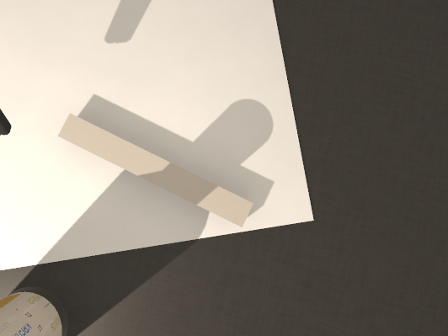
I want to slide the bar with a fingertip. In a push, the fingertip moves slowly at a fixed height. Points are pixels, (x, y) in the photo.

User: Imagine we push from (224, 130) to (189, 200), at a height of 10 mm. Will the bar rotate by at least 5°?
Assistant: Yes.
